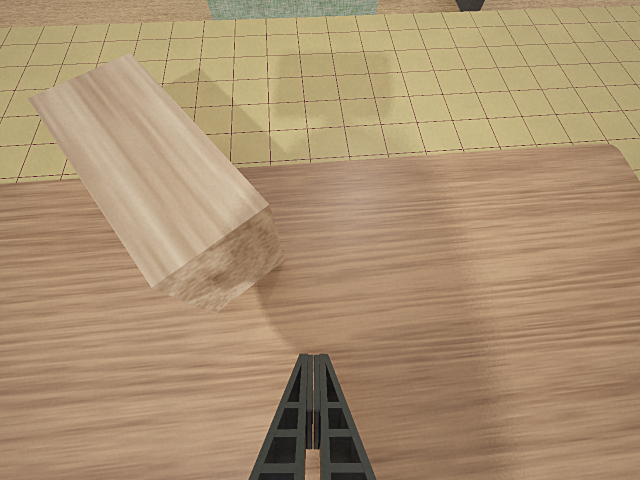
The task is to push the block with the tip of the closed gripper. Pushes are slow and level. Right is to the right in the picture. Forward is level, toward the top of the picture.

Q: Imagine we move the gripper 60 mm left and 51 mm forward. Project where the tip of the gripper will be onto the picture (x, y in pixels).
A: (158, 223)

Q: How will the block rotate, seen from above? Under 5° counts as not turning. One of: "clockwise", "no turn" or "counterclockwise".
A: clockwise
